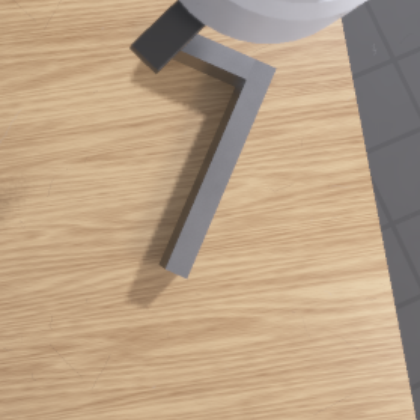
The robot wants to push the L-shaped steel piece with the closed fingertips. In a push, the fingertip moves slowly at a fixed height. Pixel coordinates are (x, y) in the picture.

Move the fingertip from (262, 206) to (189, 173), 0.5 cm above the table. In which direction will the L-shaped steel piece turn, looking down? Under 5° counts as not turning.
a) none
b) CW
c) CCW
b
